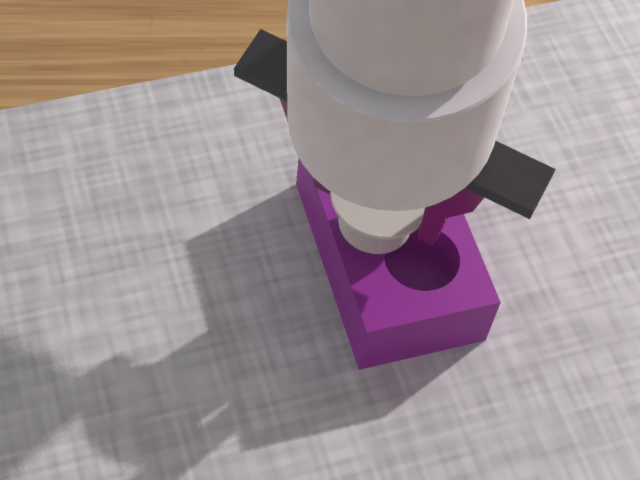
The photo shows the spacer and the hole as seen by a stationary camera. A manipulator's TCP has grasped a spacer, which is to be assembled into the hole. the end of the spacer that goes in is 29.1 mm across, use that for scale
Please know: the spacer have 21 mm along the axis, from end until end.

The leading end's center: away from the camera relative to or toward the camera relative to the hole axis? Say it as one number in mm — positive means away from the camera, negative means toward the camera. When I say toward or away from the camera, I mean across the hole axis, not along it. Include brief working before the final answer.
Leading end at [375, 222], hole at [422, 257]
Gap along the axis ≈ 7.0 mm
Pushed straight in, it lands at [373, 232]
Its miss has a component of 13.9 px away from the camera
Scale that way ≈ 2.09 px/mm
Offset = 13.9 / 2.09 = 6.7 mm
So: +6.7

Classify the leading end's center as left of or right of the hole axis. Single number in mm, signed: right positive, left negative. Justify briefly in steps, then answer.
Leading end at [375, 222], hole at [422, 257]
Gap along the axis ≈ 7.0 mm
Pushed straight in, it lands at [373, 232]
Its miss has a component of 53.6 px left
Scale that way ≈ 2.51 px/mm
Offset = 53.6 / 2.51 = 21.4 mm
So: -21.4

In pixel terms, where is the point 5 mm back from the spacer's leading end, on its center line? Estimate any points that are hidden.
[376, 215]

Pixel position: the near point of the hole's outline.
[415, 289]

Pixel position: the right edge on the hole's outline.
[459, 266]

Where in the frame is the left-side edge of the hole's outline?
[384, 249]

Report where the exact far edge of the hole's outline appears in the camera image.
[428, 226]

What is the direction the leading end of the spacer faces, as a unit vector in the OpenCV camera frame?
[-0.09, 0.51, 0.85]

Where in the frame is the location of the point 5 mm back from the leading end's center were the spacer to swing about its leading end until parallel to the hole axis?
[376, 215]
